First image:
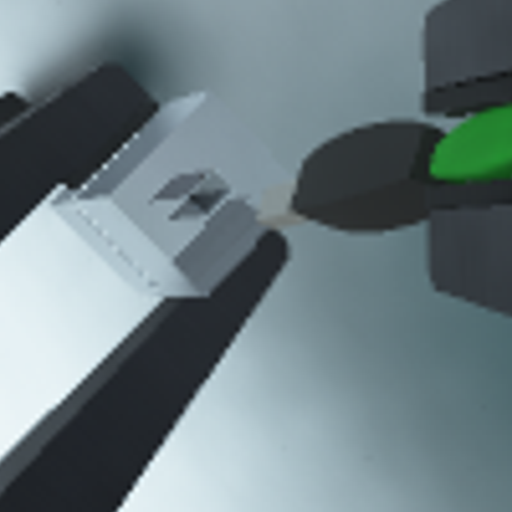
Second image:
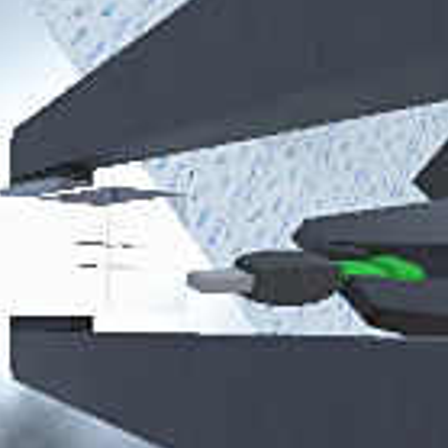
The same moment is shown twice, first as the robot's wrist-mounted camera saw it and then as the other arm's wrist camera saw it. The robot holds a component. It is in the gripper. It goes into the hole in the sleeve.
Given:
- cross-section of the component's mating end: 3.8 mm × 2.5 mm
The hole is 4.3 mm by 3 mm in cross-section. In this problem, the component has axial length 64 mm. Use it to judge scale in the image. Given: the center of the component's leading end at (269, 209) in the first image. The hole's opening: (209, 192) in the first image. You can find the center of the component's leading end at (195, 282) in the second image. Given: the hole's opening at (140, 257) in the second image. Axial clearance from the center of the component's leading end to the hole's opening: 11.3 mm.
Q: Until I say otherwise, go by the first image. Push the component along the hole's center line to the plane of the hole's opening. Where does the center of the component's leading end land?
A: (228, 213)

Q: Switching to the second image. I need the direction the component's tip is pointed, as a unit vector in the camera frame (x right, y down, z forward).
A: [-0.74, 0.07, -0.67]

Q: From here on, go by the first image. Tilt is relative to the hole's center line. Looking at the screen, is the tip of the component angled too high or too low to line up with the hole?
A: Too low

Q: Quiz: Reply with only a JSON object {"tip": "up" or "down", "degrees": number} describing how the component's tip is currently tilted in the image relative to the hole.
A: {"tip": "down", "degrees": 4}

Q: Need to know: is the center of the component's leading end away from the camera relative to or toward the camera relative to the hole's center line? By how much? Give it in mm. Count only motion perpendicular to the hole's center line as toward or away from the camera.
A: 1.9 mm away

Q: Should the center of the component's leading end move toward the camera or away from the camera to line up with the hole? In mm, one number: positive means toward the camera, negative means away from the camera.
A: 1.9

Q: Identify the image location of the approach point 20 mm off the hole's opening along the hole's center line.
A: (285, 182)

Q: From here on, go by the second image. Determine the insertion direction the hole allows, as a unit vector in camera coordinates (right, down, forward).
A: [-0.77, 0.00, -0.64]

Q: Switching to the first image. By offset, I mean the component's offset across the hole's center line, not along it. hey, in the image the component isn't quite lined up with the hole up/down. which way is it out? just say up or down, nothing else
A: down

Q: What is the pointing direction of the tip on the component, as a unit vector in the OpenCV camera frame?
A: [-0.54, 0.12, 0.83]

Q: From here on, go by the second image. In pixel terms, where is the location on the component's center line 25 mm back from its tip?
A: (290, 277)

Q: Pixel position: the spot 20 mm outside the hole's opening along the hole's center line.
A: (231, 263)

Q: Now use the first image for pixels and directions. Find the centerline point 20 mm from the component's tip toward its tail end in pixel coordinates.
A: (354, 185)

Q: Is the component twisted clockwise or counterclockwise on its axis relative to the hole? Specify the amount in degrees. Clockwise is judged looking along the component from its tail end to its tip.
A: Unclear from this view: somewhere between 13° counterclockwise and 45° counterclockwise. I'd look again from closer, or from another side.

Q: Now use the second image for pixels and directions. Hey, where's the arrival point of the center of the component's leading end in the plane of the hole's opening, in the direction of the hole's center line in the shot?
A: (141, 280)

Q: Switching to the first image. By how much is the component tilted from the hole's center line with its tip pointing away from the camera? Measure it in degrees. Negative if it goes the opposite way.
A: 0

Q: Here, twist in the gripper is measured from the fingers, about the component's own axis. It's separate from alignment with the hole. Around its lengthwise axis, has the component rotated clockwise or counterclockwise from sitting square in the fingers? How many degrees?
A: Can't tell exactly from this view: somewhere between 37° clockwise and 5° clockwise. A closer look or another angle would help.

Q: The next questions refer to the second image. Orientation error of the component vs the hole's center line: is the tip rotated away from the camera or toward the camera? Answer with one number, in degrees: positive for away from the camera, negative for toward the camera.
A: -3

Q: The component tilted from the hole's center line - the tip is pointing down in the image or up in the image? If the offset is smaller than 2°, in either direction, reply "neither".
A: Down

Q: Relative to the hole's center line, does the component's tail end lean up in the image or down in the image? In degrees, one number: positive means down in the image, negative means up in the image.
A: -3
